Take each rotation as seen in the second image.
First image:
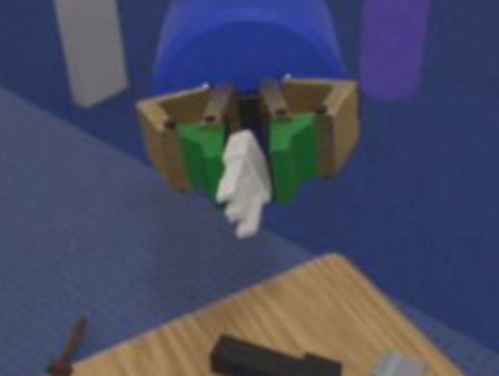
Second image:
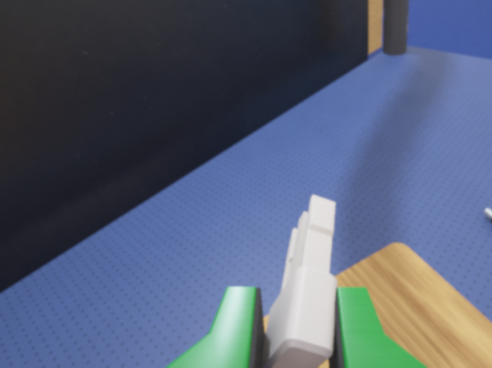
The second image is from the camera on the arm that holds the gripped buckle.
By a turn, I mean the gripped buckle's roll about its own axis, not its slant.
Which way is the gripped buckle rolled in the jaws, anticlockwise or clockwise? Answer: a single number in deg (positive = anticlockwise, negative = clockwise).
-19
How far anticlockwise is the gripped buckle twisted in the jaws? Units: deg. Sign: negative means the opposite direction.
-19
